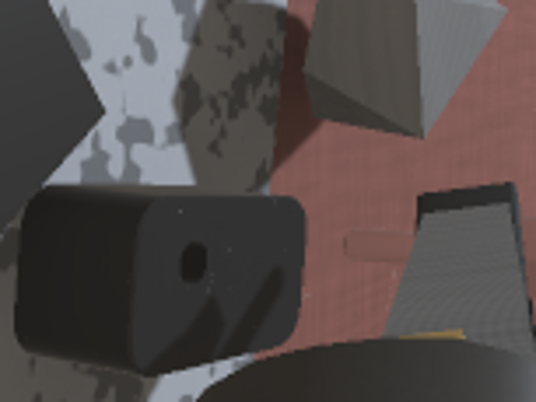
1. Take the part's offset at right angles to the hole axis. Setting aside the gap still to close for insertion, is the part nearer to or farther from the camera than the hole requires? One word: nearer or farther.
farther
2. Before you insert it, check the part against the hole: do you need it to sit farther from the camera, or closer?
Closer
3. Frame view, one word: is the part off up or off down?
up
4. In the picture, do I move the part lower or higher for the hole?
Move it lower in the picture.
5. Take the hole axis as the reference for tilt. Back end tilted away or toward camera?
toward
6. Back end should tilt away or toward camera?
away
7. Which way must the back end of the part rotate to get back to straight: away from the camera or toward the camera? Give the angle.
Away from the camera, 5°
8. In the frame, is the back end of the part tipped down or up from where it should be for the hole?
up
